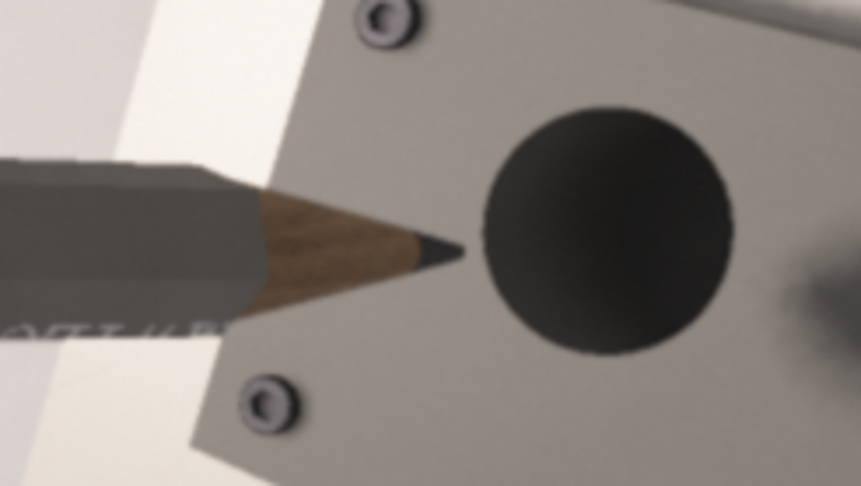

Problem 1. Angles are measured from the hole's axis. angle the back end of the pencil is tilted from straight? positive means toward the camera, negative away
-17.0°

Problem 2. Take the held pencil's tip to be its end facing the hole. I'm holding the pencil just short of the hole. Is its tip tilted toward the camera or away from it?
Toward the camera.
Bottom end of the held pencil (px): (459, 252)
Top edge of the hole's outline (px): (603, 106)
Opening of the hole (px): (603, 231)
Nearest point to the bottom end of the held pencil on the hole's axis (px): (457, 230)
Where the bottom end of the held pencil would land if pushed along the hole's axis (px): (604, 251)
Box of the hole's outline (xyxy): [482, 106, 734, 356]

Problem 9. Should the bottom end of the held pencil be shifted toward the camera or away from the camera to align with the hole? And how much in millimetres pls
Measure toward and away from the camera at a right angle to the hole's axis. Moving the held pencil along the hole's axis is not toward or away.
Away, 0.1 mm

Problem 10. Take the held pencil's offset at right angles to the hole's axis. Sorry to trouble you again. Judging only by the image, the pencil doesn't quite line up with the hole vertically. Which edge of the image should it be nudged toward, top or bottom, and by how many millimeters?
Top, 1.3 mm

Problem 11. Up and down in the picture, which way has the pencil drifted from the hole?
Down
